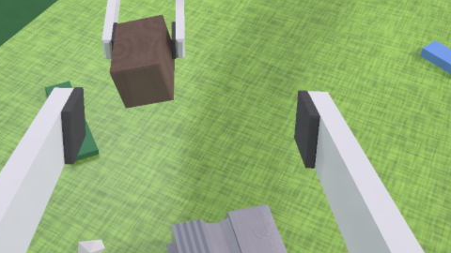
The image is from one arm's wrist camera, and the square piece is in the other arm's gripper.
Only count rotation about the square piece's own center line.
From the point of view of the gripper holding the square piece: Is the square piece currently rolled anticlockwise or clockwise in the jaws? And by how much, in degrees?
14 degrees clockwise

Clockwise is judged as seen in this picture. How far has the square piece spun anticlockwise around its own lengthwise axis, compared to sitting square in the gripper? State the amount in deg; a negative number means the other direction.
+14
